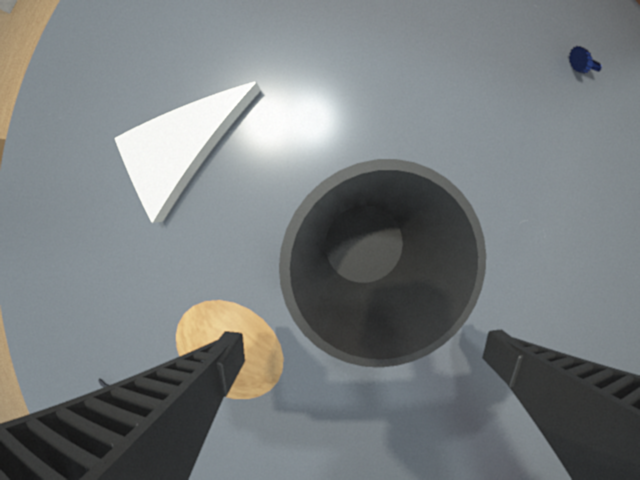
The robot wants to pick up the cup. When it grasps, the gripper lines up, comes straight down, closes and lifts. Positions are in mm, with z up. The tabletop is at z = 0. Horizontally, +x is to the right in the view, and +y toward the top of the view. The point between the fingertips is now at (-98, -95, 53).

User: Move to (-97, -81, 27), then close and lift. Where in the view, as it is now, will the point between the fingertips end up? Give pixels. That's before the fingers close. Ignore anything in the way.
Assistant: (368, 303)

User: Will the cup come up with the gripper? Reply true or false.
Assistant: true

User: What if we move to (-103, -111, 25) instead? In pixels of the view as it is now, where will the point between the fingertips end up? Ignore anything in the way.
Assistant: (353, 354)

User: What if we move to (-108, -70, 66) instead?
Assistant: (354, 310)

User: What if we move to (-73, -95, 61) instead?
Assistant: (434, 359)

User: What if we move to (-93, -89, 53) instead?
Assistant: (383, 341)
